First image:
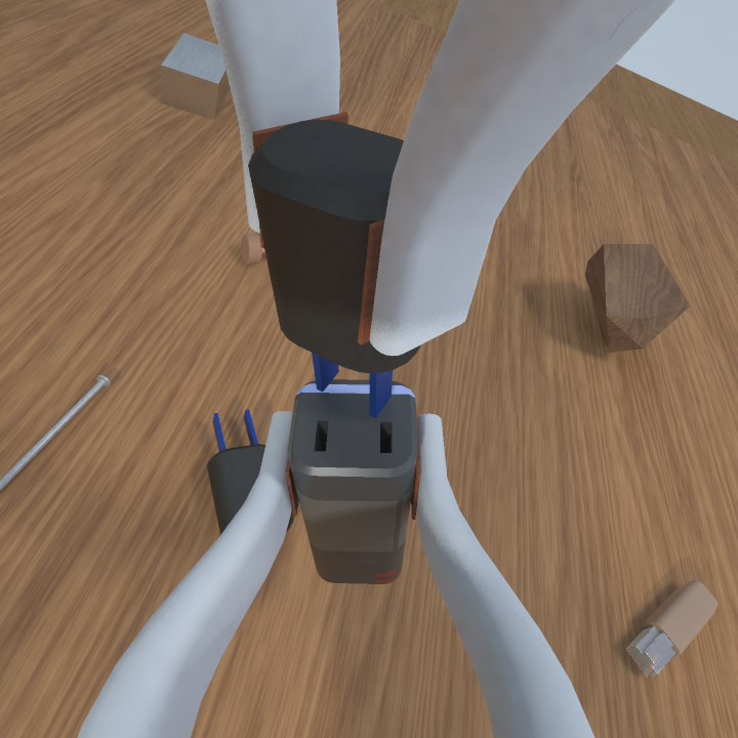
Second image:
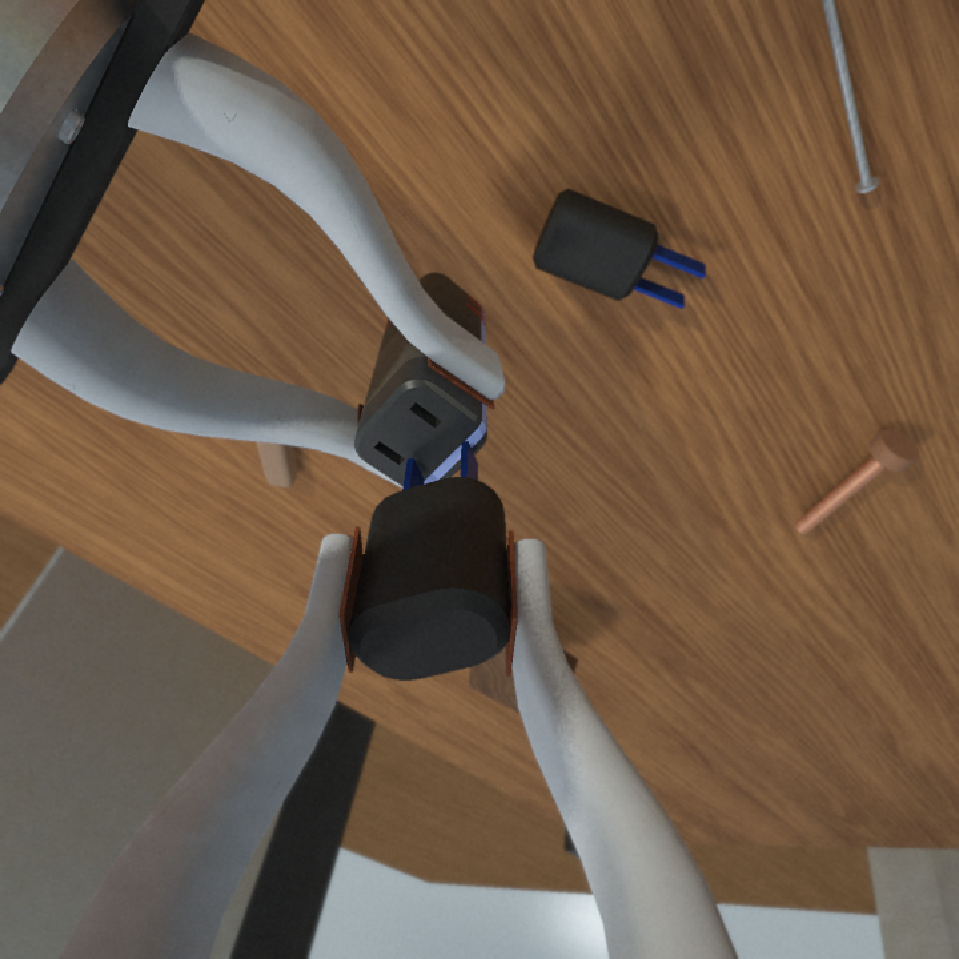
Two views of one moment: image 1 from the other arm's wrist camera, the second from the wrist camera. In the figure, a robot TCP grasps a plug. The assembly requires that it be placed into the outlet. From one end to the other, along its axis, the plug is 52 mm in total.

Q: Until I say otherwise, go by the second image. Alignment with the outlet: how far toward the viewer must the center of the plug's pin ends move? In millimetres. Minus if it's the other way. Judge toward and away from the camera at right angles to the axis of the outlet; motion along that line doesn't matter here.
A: +4.9
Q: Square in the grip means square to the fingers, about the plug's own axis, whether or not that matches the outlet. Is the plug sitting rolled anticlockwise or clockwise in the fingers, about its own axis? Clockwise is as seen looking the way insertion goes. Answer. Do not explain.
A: Anticlockwise
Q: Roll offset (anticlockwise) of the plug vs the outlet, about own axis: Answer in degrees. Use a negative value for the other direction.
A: -29
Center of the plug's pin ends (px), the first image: (353, 393)
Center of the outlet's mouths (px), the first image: (353, 436)
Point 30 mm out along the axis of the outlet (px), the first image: (348, 332)
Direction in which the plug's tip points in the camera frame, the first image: [0.00, 0.63, 0.78]
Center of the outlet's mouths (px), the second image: (407, 434)
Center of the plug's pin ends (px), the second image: (442, 460)
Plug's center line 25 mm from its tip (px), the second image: (437, 533)
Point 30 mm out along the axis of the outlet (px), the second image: (392, 522)
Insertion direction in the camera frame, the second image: [0.00, -0.58, 0.81]
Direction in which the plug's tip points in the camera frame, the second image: [0.00, -0.58, 0.81]
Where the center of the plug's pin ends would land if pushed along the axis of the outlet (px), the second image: (442, 457)
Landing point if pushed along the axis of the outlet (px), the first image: (353, 396)
